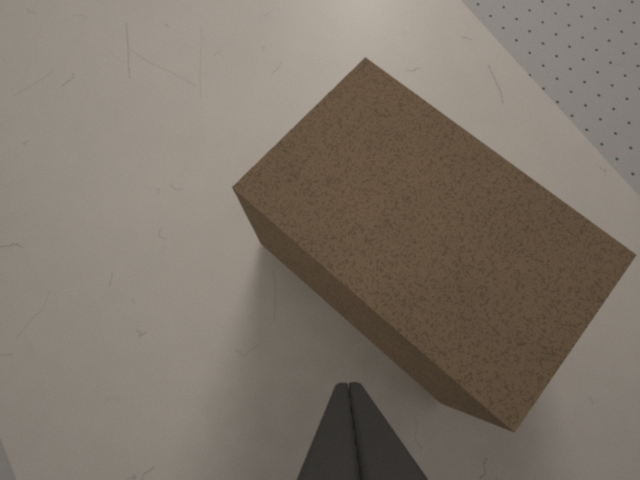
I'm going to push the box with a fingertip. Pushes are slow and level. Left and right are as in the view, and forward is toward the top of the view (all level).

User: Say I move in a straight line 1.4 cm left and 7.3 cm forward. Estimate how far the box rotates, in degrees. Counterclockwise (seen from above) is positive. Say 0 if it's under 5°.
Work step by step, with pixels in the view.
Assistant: The push goes from (347, 386) to (308, 185).
In the view, it goes mostly up.
The center of mass is at (406, 248). Projected to the push's height, it's at (422, 229).
The push's line passes left of the center of mass.
Pushing up, left of the center of mass, turns it clockwise.
Answer: -19
